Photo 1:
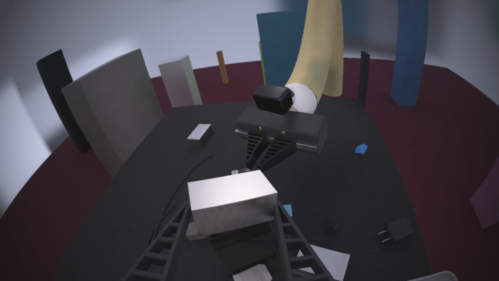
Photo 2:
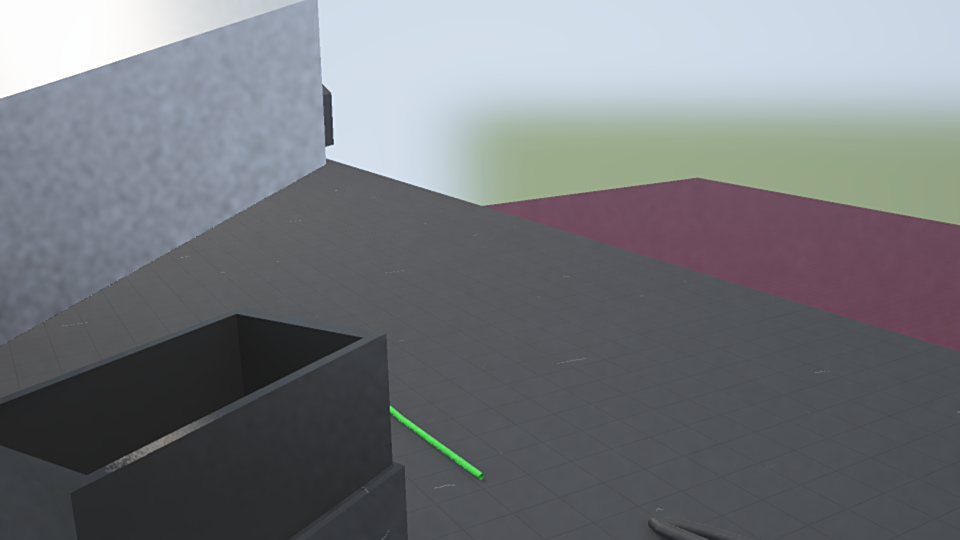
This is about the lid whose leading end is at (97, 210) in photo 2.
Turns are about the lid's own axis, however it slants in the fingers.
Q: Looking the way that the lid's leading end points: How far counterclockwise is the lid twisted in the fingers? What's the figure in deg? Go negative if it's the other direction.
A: +18

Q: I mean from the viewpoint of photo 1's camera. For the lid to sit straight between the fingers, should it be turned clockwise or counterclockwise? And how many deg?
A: 18 degrees clockwise

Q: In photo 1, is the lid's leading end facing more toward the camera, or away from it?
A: away

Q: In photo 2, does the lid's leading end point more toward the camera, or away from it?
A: away

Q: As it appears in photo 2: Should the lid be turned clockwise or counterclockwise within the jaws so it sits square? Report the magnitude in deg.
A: 18 degrees clockwise
